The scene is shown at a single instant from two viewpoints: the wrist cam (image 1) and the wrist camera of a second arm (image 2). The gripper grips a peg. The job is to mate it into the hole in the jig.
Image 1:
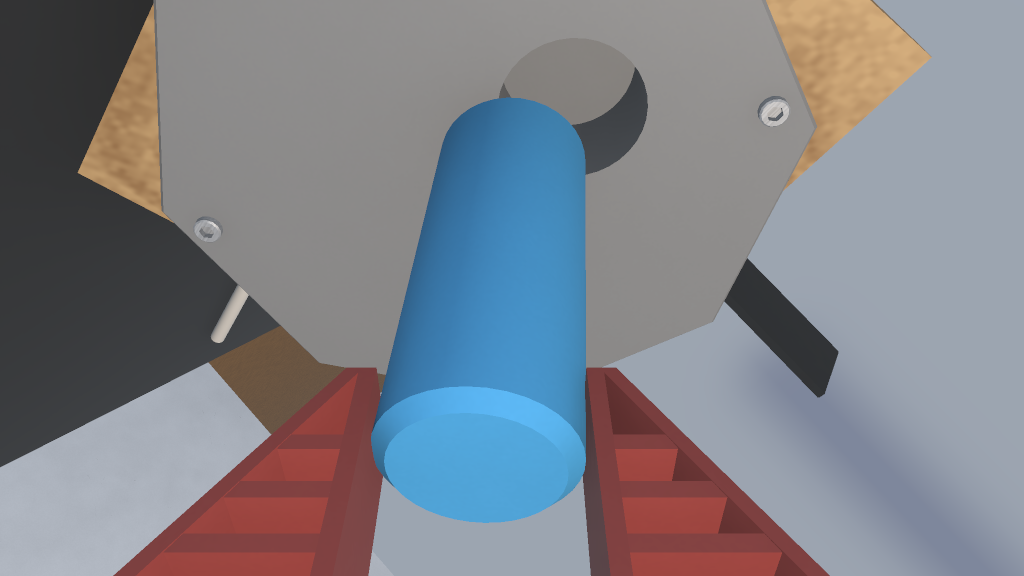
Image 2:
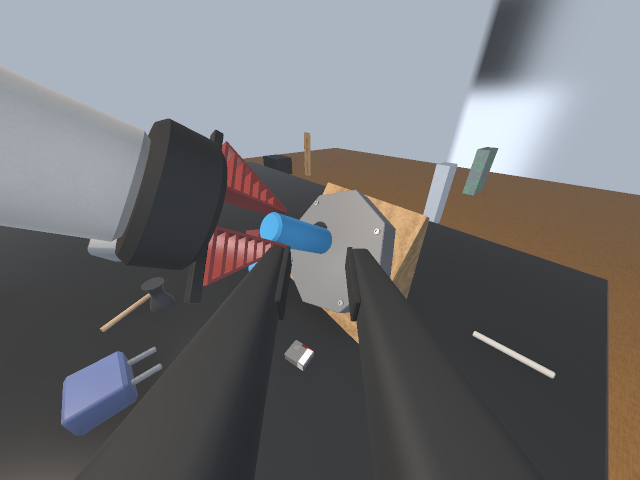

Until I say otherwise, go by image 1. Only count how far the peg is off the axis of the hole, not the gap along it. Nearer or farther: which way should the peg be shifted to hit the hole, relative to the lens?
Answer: Nearer
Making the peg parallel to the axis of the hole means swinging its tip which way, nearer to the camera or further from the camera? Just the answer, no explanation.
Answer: Further
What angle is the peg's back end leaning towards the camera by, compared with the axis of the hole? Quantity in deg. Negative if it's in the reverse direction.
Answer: -3
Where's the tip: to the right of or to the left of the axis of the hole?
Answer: Left
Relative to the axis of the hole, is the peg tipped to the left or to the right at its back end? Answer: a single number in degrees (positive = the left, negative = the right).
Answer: 3
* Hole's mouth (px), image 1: (572, 111)
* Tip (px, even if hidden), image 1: (513, 156)
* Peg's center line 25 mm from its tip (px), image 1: (503, 245)
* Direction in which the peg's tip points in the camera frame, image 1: [0.07, -0.67, 0.74]
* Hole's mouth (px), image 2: (318, 233)
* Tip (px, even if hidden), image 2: (322, 241)
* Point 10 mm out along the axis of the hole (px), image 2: (311, 231)
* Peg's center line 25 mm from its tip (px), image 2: (305, 237)
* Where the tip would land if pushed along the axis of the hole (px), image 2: (324, 241)
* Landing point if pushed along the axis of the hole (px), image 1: (513, 150)
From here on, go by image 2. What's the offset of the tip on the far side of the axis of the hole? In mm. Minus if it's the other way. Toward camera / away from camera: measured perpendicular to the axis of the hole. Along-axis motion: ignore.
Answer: -11.4
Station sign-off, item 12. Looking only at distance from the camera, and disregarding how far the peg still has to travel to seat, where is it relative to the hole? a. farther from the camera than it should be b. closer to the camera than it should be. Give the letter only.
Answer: b
